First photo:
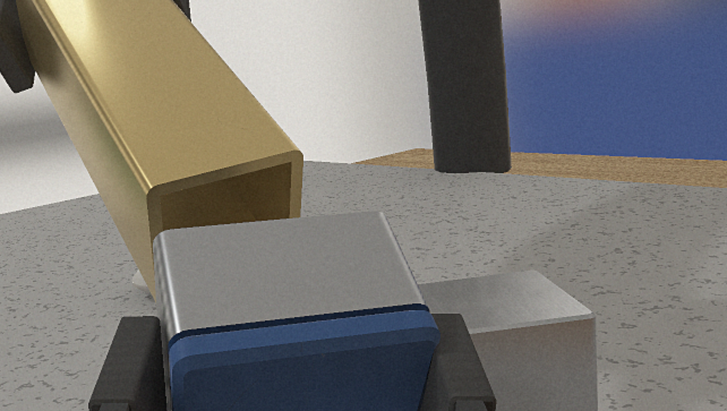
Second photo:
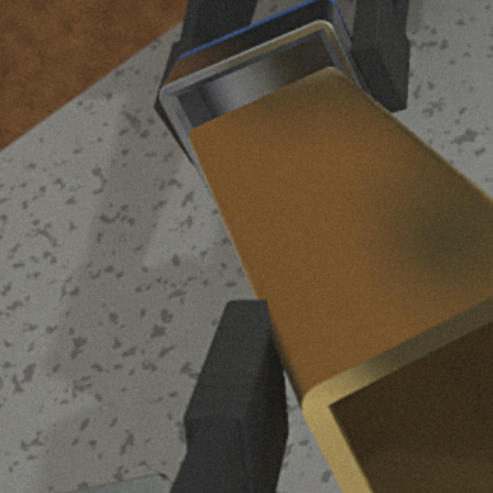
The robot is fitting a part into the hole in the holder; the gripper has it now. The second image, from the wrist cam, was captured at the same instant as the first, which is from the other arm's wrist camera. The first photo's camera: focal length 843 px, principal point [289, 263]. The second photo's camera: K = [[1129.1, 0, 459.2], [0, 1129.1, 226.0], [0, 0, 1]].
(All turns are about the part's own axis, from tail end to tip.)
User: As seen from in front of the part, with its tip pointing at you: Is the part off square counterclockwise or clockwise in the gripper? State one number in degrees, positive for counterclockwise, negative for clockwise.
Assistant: -21

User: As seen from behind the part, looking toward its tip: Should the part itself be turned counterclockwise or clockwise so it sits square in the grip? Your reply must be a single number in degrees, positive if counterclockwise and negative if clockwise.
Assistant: -21

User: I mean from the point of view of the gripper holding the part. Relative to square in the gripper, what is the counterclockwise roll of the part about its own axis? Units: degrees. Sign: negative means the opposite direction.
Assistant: 21

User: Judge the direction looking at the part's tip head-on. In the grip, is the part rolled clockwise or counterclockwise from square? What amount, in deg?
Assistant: 21 deg clockwise
